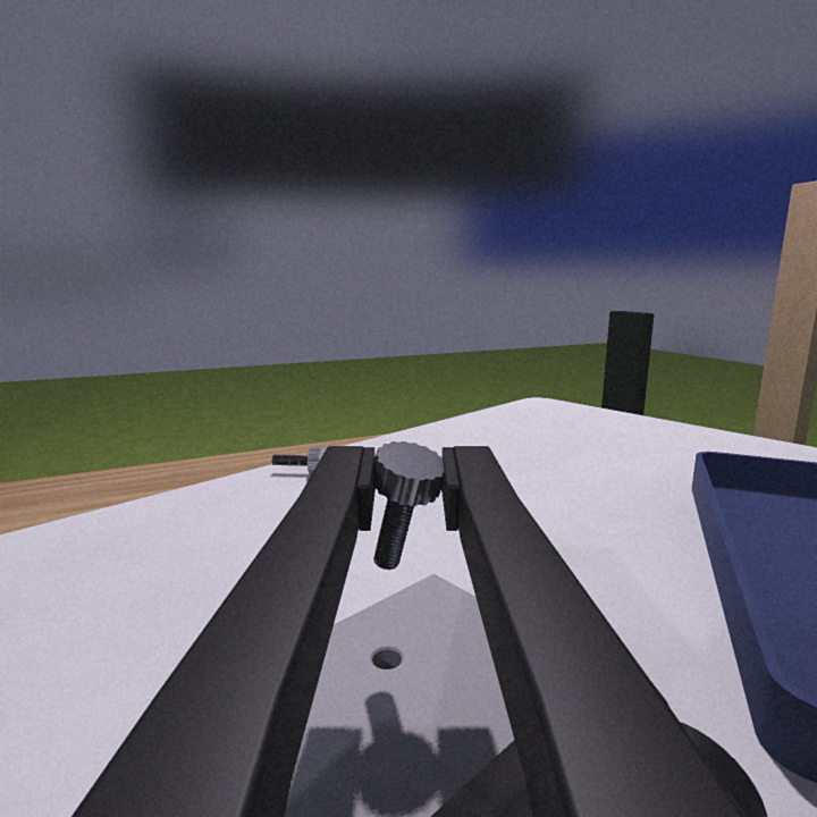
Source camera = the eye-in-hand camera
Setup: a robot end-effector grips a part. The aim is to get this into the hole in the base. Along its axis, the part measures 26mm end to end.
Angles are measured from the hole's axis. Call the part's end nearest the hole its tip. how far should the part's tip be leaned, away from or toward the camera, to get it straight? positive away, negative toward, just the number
-12°

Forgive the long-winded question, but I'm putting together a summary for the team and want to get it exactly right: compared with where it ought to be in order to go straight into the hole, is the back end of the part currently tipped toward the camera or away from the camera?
Toward

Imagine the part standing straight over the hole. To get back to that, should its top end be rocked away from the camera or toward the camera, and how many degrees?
Away from the camera, 12 degrees.

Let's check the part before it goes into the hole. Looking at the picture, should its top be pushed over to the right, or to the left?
Left
